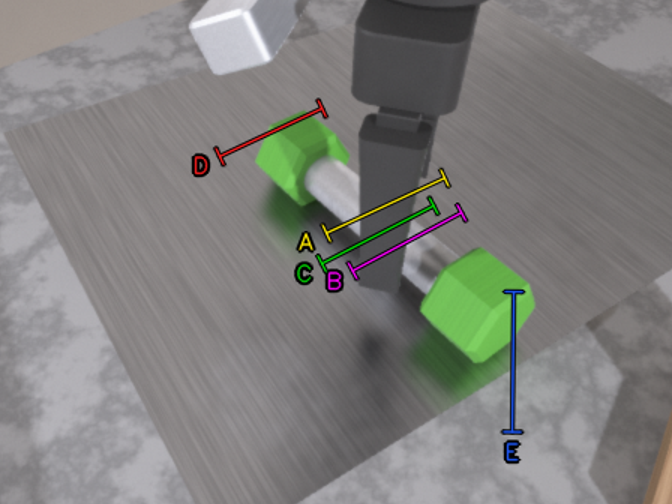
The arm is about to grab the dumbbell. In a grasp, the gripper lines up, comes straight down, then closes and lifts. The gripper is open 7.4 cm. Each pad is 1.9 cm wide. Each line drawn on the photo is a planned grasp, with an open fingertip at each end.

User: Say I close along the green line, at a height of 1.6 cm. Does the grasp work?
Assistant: Yes
